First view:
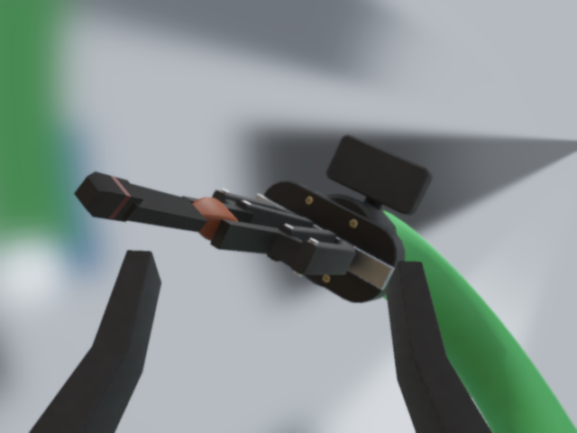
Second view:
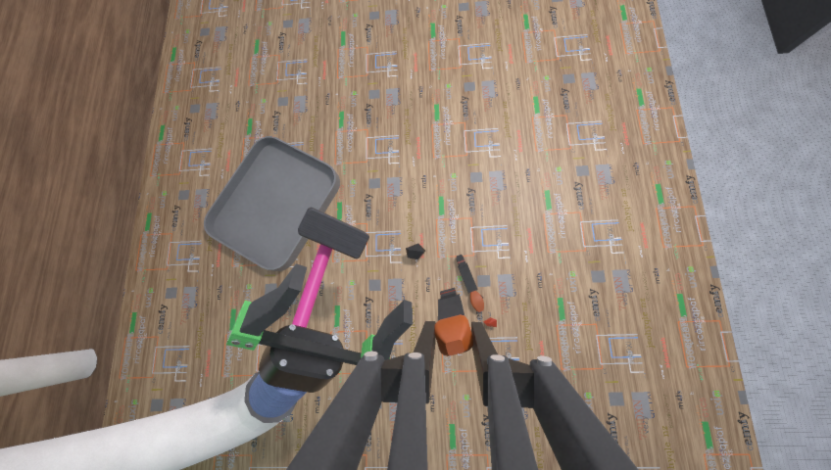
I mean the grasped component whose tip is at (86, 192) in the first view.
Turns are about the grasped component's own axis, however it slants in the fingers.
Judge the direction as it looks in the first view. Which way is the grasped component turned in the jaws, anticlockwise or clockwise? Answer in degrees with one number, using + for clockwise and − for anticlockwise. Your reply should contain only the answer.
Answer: 15.4
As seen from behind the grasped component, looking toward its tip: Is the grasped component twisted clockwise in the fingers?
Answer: no
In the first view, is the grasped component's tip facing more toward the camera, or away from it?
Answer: toward
